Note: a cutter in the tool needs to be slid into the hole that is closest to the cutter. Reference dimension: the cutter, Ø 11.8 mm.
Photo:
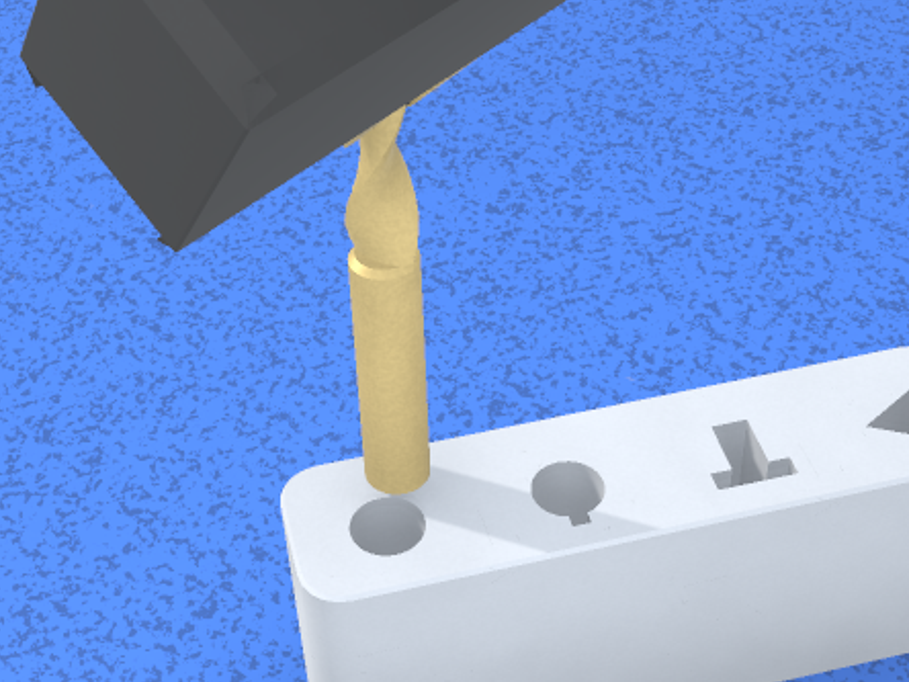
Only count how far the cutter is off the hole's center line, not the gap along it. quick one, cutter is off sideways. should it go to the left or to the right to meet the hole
to the left
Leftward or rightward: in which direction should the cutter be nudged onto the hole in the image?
Leftward
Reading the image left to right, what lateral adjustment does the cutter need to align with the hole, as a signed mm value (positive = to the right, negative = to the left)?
-2.6 mm
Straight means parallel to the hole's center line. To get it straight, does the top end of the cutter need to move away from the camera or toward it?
Toward
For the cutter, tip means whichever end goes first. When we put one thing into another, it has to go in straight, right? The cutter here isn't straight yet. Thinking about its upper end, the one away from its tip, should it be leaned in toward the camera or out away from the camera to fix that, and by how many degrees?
In toward the camera, 3 degrees.
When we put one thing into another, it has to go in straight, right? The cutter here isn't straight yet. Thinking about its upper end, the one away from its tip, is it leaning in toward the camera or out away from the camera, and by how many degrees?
Out away from the camera, 3 degrees.
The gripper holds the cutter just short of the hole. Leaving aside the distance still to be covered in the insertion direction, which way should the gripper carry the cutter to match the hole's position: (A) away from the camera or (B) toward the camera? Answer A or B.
B
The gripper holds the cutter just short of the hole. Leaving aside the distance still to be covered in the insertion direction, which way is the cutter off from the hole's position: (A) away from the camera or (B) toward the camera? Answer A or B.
A
